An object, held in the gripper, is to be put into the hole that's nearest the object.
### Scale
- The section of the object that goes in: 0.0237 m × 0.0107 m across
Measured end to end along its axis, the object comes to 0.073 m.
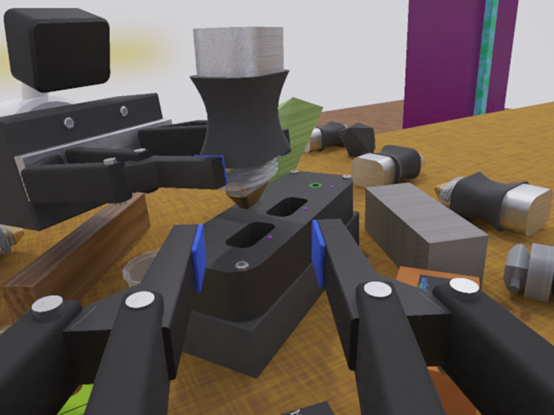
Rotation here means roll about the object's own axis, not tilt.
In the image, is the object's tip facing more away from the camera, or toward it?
away
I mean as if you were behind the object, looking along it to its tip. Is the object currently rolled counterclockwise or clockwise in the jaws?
counterclockwise
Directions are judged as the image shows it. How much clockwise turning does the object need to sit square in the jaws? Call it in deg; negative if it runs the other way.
4
